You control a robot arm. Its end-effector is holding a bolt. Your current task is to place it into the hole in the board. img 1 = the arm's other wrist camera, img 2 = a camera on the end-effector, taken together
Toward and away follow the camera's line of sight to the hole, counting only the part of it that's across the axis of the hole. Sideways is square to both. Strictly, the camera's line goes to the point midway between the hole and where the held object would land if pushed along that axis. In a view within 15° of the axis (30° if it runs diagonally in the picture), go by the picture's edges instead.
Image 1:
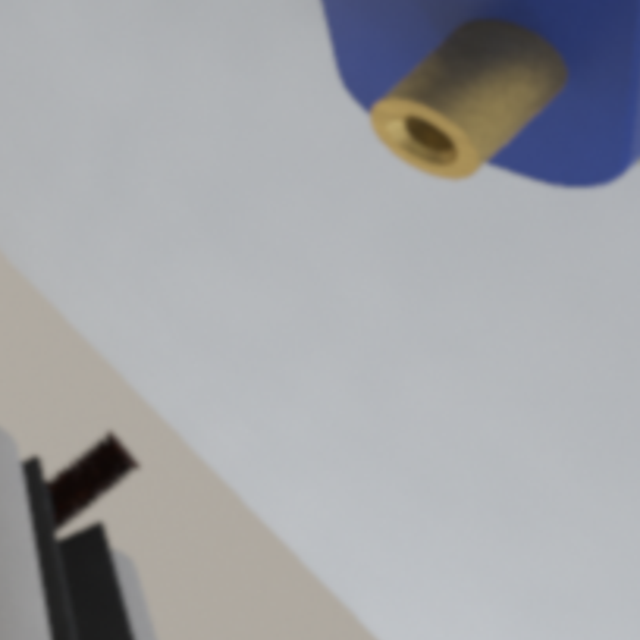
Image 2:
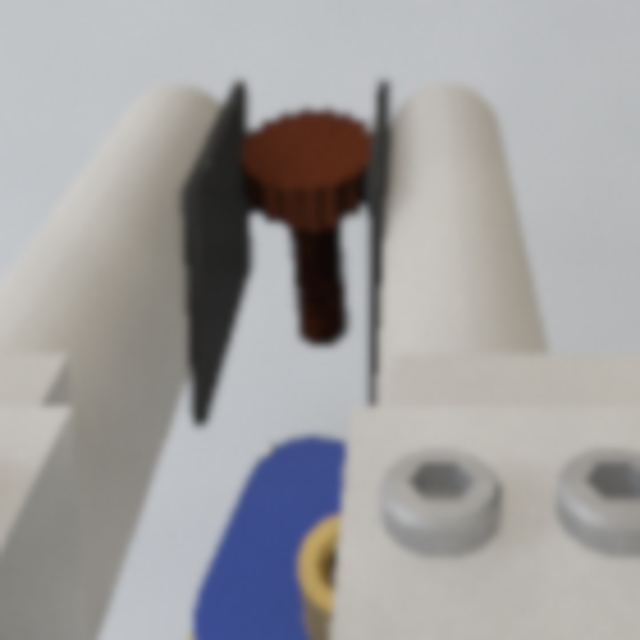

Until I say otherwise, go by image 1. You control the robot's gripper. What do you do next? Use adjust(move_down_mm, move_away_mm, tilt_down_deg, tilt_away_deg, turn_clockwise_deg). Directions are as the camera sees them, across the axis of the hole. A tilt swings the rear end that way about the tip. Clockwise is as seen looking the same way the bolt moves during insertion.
adjust(-2.3, 1.1, 5, -7, 0)
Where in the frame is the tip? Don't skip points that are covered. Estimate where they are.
[125, 448]
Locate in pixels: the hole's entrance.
[421, 140]
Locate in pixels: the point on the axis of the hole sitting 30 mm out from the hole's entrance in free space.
[254, 298]
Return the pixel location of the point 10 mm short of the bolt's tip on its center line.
[63, 497]
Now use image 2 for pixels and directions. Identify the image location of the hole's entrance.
[348, 562]
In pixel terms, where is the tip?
[323, 330]
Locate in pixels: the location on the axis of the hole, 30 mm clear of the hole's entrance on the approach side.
[340, 440]
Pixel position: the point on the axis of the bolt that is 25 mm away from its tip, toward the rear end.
[308, 149]
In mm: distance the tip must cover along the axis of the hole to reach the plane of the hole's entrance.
55.5 mm
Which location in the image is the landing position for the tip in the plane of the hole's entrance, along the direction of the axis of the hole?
[341, 579]
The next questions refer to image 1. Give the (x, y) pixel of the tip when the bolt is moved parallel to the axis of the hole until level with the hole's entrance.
[441, 148]
